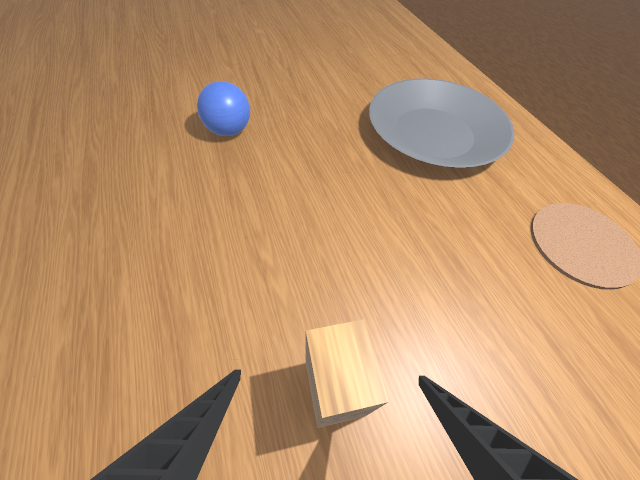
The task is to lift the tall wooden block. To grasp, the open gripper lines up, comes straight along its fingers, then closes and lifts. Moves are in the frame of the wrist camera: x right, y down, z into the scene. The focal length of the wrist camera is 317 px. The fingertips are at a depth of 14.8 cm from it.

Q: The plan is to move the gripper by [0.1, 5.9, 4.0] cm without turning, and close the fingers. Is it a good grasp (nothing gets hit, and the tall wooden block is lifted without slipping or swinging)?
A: No.

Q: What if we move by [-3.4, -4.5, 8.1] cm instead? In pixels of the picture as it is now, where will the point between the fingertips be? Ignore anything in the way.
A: [279, 266]

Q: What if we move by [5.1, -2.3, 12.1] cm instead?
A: [385, 287]

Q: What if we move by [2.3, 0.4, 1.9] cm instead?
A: [371, 369]

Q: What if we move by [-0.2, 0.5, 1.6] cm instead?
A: [326, 373]

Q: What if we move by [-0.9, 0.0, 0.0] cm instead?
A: [311, 377]

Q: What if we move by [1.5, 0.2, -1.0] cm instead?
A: [364, 391]

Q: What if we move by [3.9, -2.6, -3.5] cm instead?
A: [443, 347]

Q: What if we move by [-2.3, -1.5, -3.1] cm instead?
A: [269, 371]
